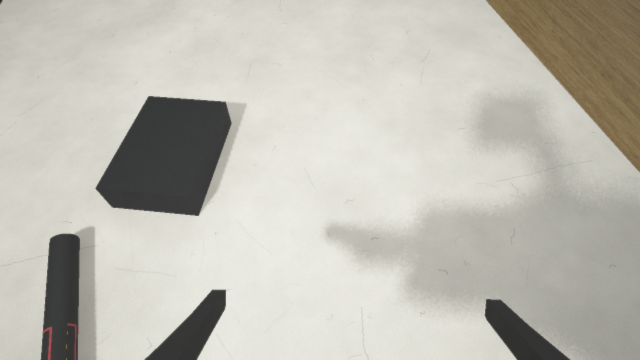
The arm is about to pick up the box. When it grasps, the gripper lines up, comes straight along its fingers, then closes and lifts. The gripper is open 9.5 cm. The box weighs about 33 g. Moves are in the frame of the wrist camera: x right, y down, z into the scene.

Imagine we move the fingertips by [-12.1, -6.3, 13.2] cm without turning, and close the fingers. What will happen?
It's held firmly, and lifts cleanly.

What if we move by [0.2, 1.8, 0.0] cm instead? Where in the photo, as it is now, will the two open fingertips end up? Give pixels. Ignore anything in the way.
[231, 346] and [490, 356]

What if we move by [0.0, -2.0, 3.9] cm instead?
[246, 230] and [448, 236]

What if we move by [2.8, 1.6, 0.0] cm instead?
[301, 341] and [562, 351]

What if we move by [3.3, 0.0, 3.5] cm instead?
[317, 273] and [523, 280]

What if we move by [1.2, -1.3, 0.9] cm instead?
[262, 256] and [505, 264]

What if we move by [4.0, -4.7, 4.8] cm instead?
[329, 172] and [521, 177]

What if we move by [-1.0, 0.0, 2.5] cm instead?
[217, 278] and [436, 286]
